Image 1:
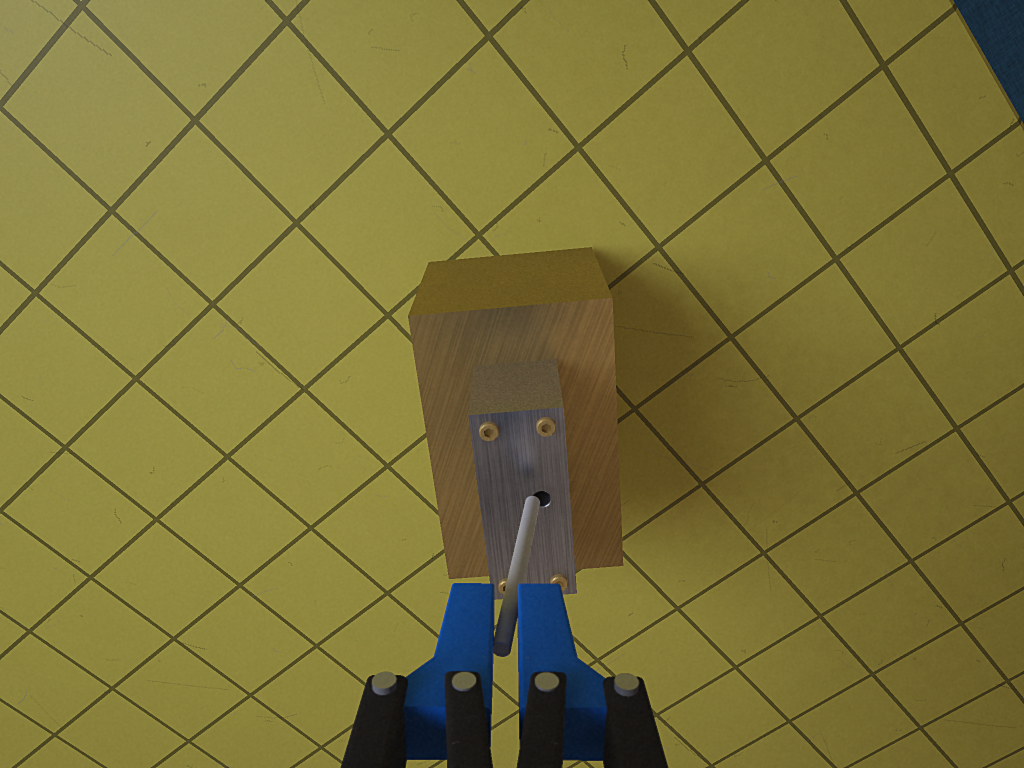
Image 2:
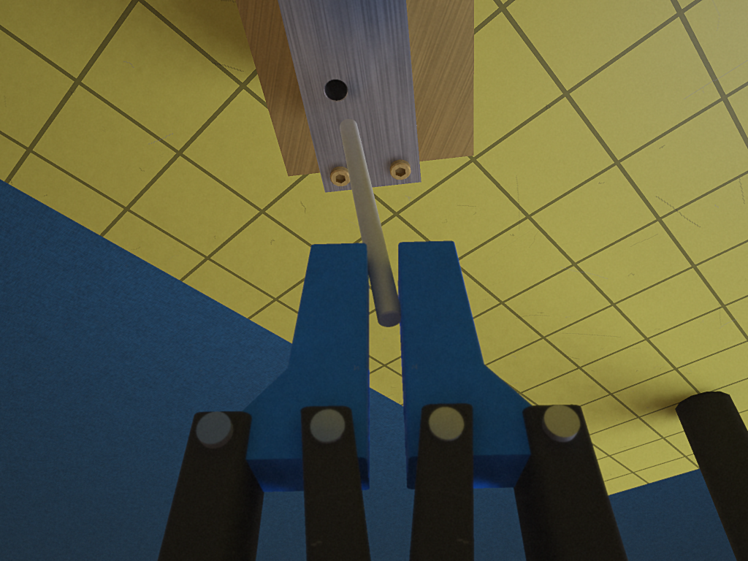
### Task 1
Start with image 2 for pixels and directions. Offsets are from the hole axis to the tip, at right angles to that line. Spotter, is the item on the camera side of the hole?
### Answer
No
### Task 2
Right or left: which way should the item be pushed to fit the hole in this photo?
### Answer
It should be pushed to the left.
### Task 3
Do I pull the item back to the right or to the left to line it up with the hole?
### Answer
left
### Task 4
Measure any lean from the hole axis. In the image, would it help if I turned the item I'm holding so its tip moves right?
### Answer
Yes
